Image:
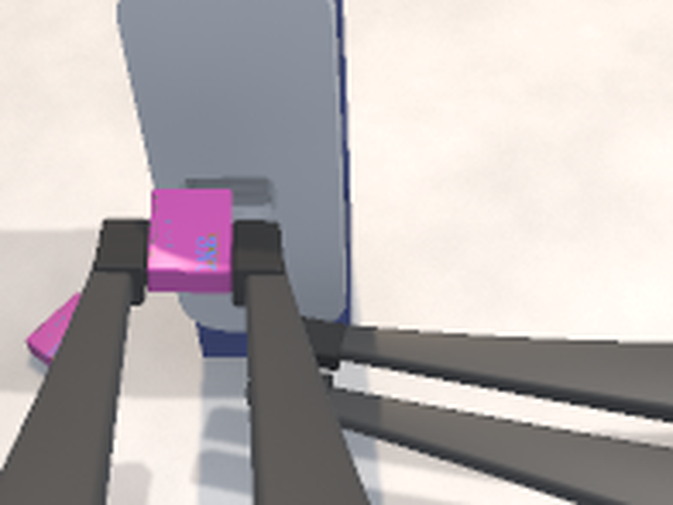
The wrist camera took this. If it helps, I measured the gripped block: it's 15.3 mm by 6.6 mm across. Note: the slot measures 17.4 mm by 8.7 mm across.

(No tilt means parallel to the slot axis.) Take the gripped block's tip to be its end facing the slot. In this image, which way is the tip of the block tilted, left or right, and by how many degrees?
Left, 3.9 degrees

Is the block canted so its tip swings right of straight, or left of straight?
Left

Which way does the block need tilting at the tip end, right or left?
Right

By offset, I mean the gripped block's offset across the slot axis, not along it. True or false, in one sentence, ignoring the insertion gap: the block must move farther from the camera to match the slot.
True, it must move farther from the camera.

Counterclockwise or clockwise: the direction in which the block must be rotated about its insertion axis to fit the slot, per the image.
counterclockwise

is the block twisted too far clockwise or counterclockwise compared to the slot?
clockwise

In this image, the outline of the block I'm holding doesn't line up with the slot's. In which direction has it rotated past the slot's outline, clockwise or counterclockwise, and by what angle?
Clockwise, 7.3°.

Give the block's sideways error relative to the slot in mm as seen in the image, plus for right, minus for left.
-7.1 mm

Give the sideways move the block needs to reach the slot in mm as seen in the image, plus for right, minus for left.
+7.1 mm
